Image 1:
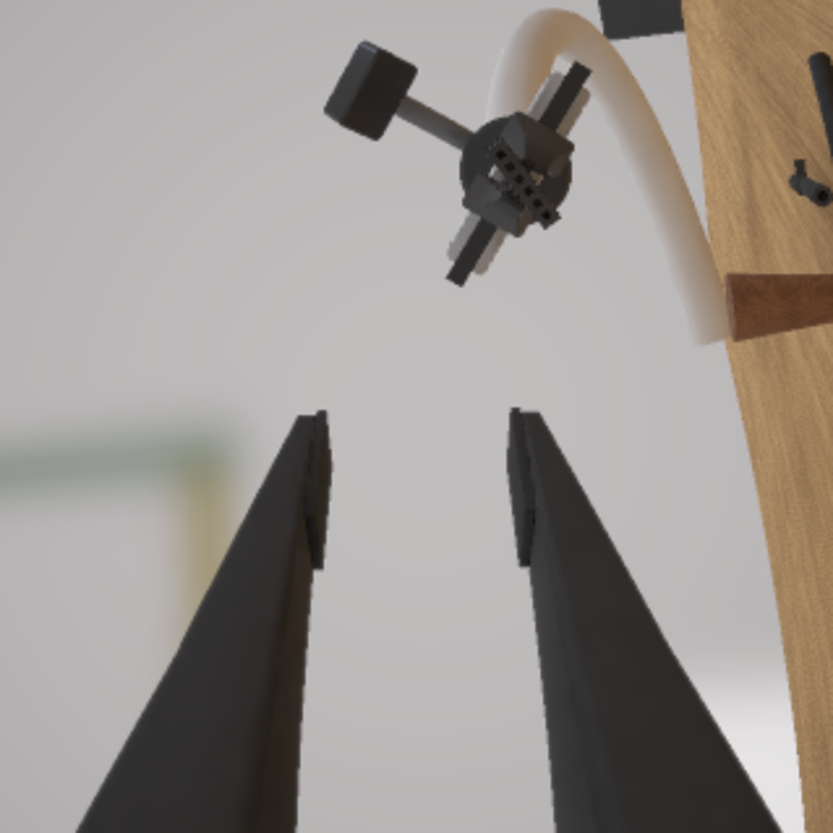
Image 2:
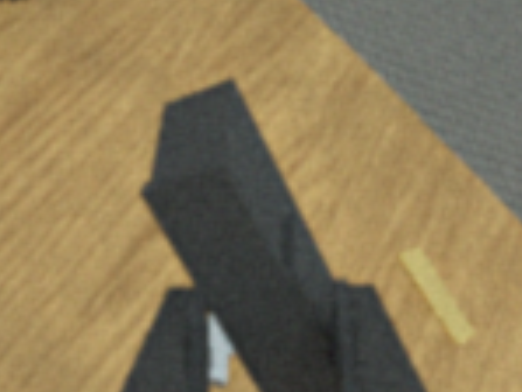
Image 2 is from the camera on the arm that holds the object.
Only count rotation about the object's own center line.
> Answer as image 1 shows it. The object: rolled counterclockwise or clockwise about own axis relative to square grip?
clockwise
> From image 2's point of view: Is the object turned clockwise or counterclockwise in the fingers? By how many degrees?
23° counterclockwise
